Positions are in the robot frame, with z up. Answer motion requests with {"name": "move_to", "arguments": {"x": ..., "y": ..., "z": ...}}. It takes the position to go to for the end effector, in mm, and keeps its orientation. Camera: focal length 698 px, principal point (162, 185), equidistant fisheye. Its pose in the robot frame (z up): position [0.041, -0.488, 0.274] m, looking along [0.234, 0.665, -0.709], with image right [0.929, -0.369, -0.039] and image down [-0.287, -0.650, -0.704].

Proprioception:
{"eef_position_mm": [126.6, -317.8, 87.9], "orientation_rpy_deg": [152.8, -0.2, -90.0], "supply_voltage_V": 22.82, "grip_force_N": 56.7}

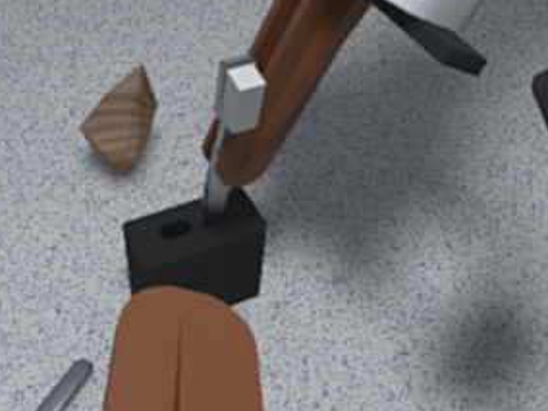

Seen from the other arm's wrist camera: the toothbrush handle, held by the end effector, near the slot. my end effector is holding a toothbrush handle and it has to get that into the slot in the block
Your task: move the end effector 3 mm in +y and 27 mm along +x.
{"name": "move_to", "arguments": {"x": 153.6, "y": -314.8, "z": 87.9}}
